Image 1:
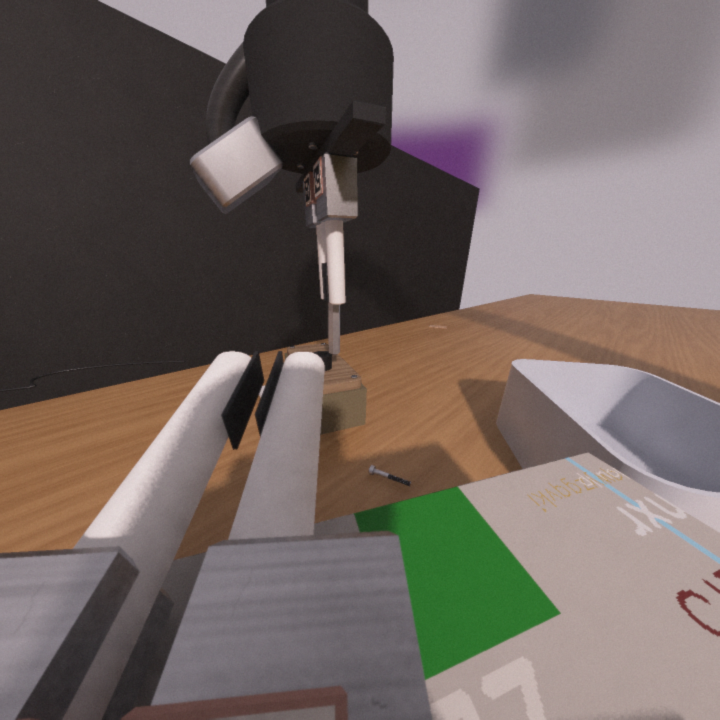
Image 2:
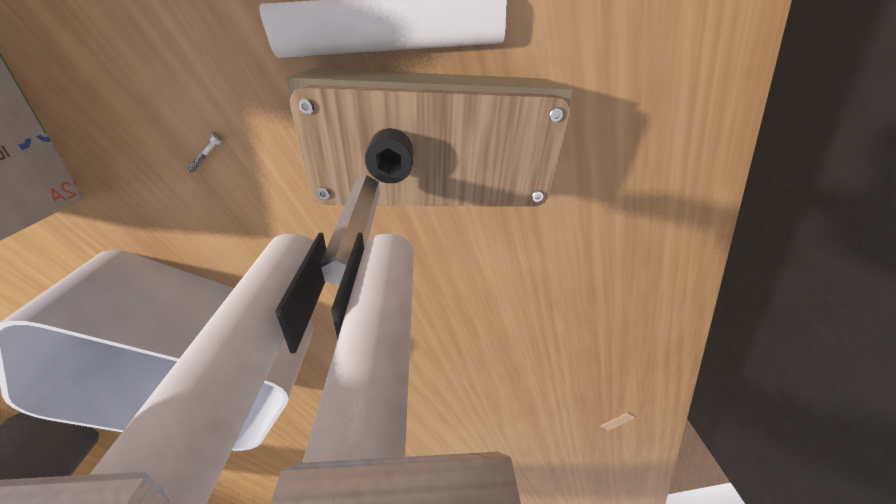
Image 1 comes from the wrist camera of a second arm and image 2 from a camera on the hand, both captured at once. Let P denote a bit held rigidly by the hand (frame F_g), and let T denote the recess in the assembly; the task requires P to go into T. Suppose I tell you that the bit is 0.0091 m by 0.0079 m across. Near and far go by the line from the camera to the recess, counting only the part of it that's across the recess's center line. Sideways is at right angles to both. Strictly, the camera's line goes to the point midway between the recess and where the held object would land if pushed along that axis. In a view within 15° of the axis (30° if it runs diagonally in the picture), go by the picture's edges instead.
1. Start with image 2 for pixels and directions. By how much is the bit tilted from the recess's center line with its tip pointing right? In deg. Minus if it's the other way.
0
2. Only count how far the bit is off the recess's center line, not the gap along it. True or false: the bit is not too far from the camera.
False
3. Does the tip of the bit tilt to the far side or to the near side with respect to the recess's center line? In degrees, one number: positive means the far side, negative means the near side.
-1
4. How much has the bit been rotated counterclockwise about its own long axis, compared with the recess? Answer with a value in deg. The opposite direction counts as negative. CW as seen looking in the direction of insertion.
0
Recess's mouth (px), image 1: [321, 353]
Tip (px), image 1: [334, 353]
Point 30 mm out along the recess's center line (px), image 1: [320, 316]
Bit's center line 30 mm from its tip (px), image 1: [334, 315]
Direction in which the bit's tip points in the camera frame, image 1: [-0.03, 0.93, 0.37]
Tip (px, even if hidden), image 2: [368, 186]
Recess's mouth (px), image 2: [388, 161]
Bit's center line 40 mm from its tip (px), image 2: [345, 254]
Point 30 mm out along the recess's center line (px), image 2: [378, 200]
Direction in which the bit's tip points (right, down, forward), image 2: [-0.07, -0.58, 0.81]
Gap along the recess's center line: 2 mm
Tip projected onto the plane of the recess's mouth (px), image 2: [369, 183]
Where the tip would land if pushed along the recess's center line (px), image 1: [334, 355]
